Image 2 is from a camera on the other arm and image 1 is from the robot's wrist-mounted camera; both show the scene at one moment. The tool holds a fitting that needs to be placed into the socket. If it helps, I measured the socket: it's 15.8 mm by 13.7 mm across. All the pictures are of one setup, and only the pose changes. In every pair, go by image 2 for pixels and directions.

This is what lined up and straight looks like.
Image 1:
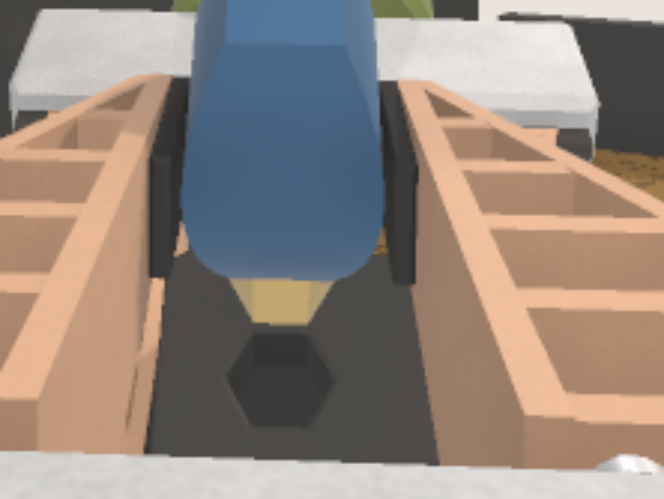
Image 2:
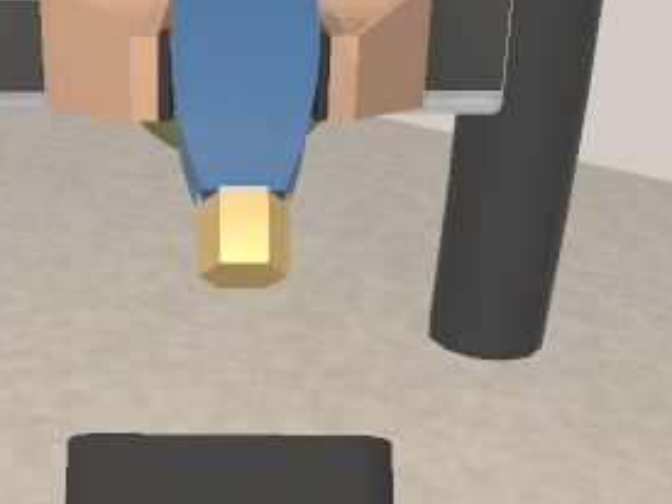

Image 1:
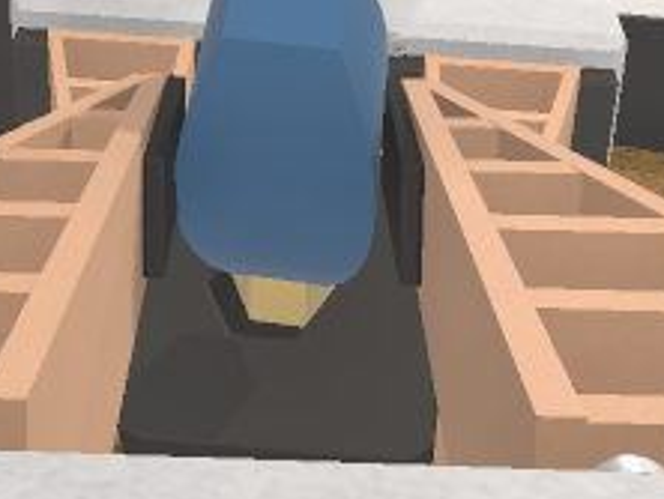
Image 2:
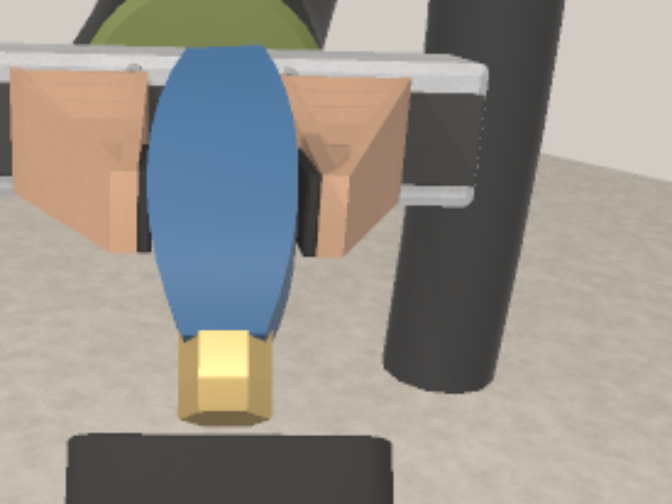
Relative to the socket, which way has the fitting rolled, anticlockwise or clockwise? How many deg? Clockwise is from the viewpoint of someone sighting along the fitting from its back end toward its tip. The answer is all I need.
Clockwise, 4°
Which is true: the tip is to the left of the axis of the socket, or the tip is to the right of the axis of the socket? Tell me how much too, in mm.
Left, 2.5 mm
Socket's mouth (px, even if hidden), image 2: (243, 460)
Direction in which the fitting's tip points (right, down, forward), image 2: [-0.01, 0.97, -0.24]

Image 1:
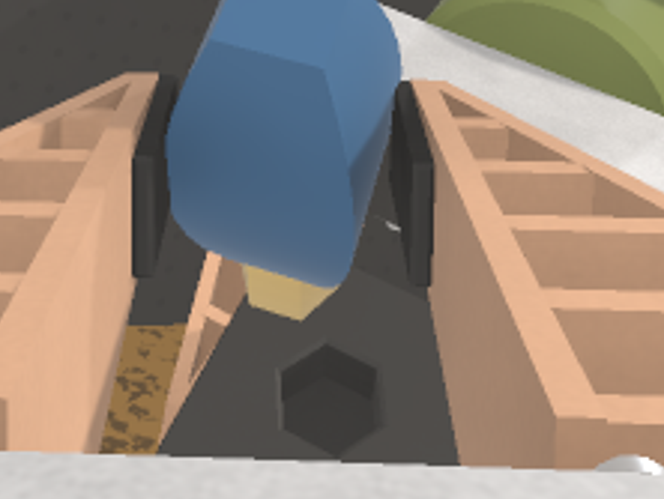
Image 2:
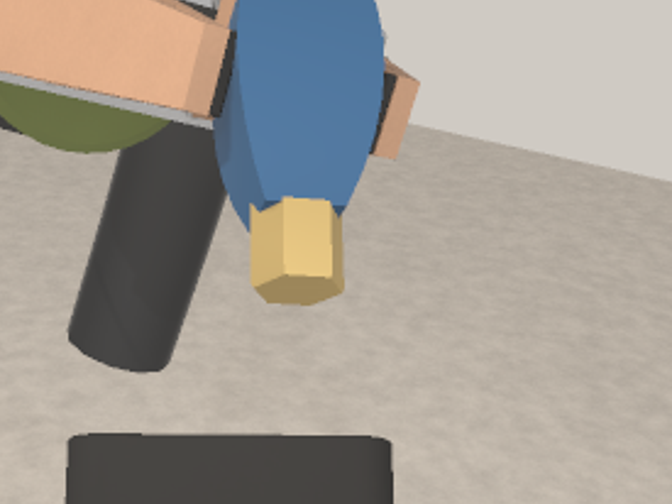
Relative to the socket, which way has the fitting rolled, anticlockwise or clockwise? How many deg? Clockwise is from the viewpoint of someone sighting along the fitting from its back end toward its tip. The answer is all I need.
Anticlockwise, 9°
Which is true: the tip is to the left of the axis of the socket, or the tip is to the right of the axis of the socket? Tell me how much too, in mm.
Right, 7.9 mm
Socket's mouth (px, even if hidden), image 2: (243, 460)
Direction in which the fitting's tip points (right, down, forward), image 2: [-0.02, 0.96, -0.29]
